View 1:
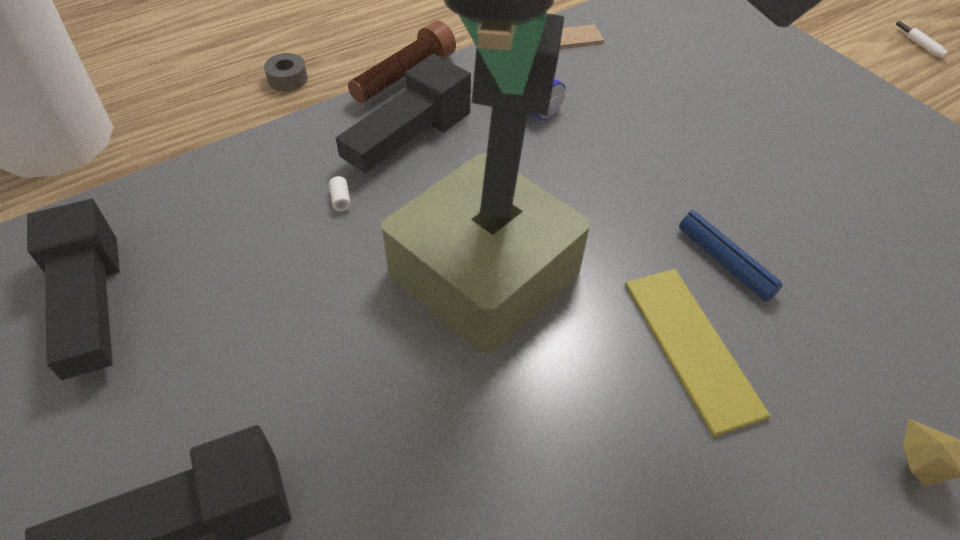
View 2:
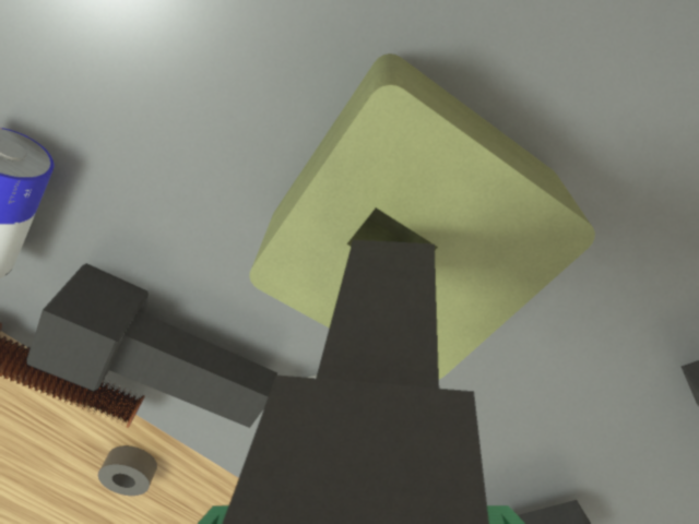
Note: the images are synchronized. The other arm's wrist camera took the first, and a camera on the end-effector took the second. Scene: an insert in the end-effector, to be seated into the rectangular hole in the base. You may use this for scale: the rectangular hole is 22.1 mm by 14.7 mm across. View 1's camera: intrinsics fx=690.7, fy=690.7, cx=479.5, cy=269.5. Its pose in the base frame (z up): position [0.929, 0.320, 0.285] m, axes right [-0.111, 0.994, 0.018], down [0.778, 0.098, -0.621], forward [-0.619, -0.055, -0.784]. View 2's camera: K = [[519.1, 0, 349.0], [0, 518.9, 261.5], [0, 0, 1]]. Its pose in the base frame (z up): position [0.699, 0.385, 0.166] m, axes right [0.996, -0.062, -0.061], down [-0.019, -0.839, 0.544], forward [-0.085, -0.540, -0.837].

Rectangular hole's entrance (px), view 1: (497,215)
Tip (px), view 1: (497,200)
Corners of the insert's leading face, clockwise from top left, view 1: (486,183), (515,188), (509,218), (479,213)
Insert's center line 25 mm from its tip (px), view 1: (503,159)
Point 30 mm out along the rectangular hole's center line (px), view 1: (499,170)
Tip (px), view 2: (392,265)
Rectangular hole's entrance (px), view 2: (392,245)
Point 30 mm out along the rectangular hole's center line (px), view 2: (393,310)
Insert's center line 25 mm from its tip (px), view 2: (386,319)
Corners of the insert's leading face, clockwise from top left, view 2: (352,239), (434,243), (430,290), (352,285)
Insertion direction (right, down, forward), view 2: [0.06, -0.54, 0.84]
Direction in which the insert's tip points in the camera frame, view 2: [0.13, -0.49, 0.86]
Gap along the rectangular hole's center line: 1.04 cm
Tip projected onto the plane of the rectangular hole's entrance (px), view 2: (392,245)
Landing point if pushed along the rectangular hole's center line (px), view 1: (497,215)

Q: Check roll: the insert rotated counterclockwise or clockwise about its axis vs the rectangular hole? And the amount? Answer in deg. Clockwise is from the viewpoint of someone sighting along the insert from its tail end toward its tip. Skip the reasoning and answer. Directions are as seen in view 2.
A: 35° counterclockwise

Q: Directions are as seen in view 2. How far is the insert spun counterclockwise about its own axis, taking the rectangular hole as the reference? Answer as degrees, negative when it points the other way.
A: +35

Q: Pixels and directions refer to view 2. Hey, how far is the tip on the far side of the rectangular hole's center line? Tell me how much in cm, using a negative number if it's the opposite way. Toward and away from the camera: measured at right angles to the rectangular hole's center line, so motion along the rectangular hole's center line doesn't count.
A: 0.00

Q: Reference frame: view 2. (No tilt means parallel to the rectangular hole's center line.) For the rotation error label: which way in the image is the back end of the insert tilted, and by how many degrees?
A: Left, 4°

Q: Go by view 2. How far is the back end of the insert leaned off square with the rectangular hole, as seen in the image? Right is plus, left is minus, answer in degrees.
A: -4°

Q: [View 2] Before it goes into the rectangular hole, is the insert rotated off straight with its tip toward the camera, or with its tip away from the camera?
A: It's rotated with its tip away from the camera.

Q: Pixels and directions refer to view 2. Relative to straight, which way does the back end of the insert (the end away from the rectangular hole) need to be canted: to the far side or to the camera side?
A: Far side
